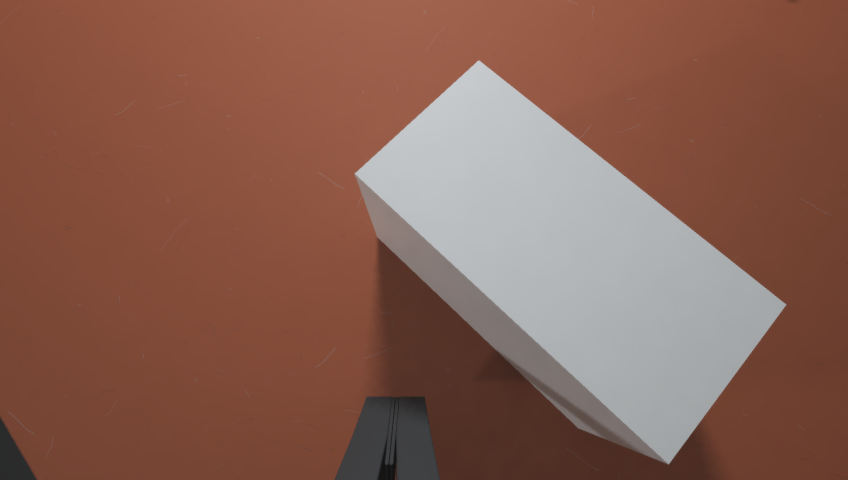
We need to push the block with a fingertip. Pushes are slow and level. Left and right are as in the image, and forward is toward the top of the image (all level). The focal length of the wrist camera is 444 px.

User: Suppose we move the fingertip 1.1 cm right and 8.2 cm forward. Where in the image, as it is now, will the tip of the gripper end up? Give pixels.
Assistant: [425, 200]

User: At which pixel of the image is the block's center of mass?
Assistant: [533, 262]

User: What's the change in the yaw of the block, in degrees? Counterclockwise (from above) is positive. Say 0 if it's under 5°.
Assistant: -24
